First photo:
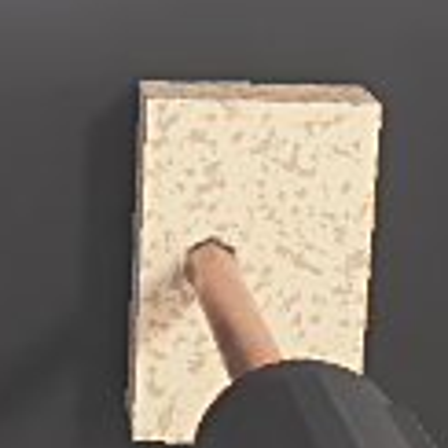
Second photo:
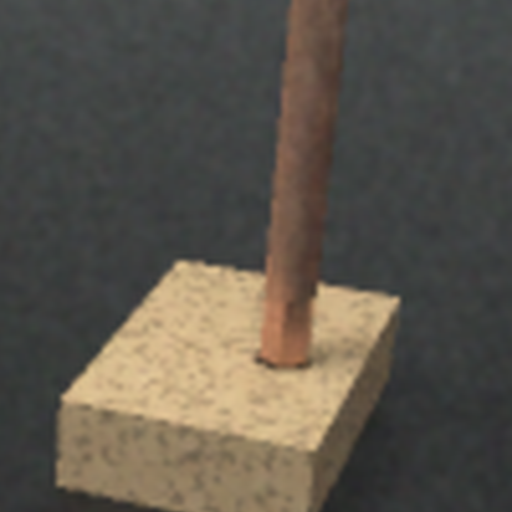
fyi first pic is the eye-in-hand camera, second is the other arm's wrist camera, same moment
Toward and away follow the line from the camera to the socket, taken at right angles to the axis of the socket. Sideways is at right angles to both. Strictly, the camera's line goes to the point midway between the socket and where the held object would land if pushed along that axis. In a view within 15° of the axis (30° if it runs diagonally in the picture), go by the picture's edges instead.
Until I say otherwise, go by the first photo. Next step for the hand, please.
It's lined up and straight, so slide it straight in.
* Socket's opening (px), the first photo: [209, 264]
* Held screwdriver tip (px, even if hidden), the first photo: [209, 264]
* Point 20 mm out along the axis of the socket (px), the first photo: [228, 310]
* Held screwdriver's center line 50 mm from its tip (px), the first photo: [265, 388]
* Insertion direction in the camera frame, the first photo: [0.00, -0.20, 0.98]
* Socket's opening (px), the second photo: [284, 359]
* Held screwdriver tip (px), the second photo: [284, 357]
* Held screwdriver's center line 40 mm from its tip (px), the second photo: [312, 78]
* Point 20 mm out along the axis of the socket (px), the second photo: [298, 223]
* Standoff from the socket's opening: 0.2 mm
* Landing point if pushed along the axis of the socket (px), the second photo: [284, 359]
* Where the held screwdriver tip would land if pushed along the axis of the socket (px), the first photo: [209, 264]
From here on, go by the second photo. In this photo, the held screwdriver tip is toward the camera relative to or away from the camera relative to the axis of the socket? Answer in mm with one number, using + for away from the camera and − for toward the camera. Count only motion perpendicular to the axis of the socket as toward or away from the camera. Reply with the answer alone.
0.0
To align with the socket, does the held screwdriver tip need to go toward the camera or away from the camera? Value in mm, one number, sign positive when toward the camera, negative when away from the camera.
0.0
